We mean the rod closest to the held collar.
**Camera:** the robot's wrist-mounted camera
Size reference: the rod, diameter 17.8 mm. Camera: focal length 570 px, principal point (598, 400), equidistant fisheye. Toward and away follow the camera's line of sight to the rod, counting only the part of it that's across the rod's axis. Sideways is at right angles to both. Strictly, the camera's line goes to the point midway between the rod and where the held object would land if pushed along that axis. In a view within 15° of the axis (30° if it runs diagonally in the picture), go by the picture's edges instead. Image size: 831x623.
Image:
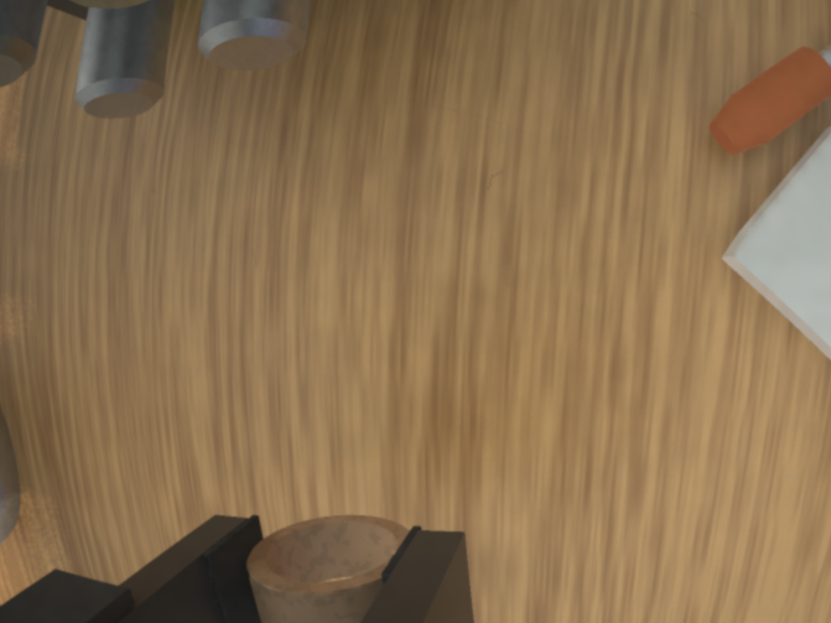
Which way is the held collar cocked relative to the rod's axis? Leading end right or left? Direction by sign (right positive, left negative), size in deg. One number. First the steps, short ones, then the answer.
Leading end at (330, 548)
10 mm back along its center line: (340, 601)
If it were straight, that would be at (343, 601)
The difference has a component of 2.3 px left
At about 5.71 px/mm, that's 2.3 / 5.71 = 0.4 mm
Its rear end leans asin(0.4 / 10) = 2° that way, so its leading end points right
Final answer: 2
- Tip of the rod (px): (251, 54)
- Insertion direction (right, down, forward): [-0.04, -0.98, -0.21]
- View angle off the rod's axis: 66°
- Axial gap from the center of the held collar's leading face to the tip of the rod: 79.3 mm
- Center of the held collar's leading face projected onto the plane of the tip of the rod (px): (291, 46)
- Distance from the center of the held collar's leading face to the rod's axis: 6.8 mm
